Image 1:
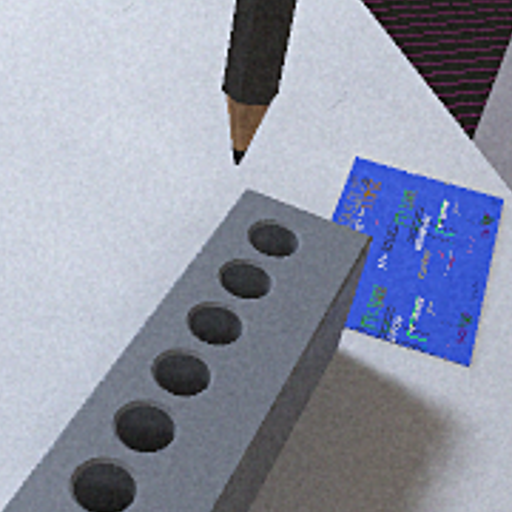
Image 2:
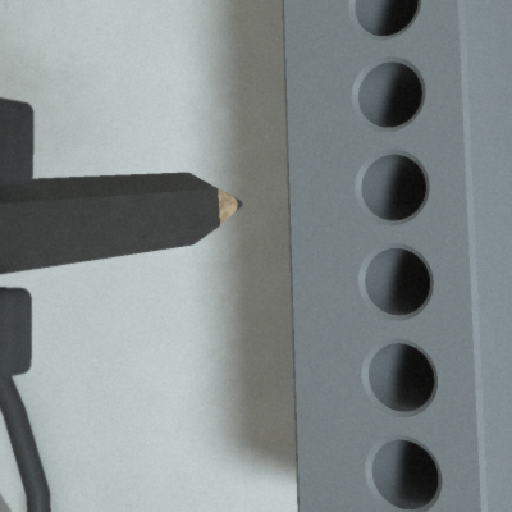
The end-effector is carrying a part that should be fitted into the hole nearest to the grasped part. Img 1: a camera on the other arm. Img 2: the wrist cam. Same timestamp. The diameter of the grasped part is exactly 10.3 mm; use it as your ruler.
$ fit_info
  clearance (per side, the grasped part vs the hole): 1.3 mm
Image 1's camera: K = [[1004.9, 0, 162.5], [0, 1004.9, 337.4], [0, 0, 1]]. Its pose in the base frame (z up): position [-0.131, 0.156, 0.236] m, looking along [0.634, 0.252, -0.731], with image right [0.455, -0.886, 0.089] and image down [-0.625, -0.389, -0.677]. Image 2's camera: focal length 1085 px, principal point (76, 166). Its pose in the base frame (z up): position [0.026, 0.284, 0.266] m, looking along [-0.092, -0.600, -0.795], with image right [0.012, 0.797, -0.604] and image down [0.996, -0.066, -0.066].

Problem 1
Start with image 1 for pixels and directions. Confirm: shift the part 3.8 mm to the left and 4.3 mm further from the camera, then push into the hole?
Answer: Not yet. That move goes the wrong way. Tilt the part's tail end 5° nearer to the camera, pivoting on its leading end. Move the part 3.8 mm to the left and 4.3 mm nearer to the camera. Then guide it straight in.
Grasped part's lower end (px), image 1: (236, 163)
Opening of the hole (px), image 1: (183, 371)
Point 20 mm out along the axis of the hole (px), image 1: (193, 310)
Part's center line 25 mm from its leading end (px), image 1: (259, 39)
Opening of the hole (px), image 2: (391, 187)
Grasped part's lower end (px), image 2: (239, 203)
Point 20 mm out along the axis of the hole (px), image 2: (349, 181)
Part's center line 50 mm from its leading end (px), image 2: (38, 223)
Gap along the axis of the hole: 56.6 mm
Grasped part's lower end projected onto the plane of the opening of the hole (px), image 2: (381, 215)
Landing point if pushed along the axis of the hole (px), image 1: (201, 360)
